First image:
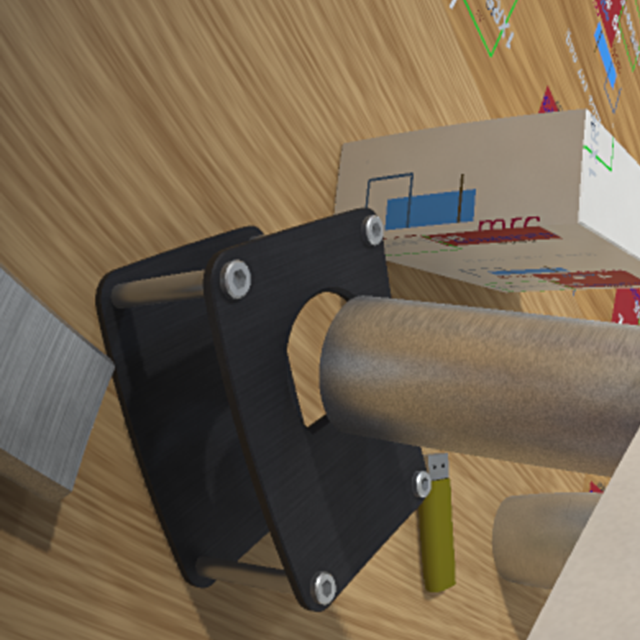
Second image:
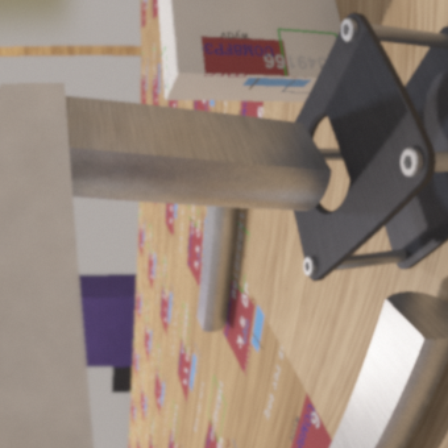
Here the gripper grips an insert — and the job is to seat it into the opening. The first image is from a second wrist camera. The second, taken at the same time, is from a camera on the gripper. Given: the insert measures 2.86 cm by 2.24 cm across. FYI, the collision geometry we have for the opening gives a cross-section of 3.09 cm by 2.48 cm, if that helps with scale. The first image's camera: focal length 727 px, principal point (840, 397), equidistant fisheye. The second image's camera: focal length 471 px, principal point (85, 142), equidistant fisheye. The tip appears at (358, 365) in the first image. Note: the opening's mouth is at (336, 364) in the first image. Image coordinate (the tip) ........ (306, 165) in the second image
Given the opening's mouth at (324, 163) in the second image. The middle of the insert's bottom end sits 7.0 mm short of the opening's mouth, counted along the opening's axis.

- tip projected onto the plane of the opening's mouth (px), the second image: (325, 165)
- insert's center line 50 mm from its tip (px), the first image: (577, 395)
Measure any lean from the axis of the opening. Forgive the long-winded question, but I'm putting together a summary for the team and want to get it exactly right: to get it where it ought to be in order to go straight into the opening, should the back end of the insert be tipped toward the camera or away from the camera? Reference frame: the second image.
Away
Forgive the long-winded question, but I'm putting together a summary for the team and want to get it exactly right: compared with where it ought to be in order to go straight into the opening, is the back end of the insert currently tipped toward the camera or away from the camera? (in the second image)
Toward
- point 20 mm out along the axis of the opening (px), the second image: (269, 164)
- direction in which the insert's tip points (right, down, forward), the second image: [0.99, 0.09, 0.11]
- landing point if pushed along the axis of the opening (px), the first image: (334, 365)
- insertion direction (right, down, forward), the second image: [1.00, 0.00, 0.00]
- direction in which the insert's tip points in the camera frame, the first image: [-0.99, -0.12, -0.06]
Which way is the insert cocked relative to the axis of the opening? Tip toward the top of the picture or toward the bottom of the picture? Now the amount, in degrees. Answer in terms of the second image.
down, 5°
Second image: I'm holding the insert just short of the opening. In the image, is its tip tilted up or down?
Down
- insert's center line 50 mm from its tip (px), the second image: (156, 152)
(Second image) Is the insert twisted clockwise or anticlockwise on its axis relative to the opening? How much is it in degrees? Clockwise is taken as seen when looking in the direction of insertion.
anticlockwise, 16°
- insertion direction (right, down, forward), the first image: [-1.00, 0.00, 0.00]
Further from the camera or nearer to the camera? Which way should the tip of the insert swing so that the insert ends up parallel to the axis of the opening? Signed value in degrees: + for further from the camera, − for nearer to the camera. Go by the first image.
3
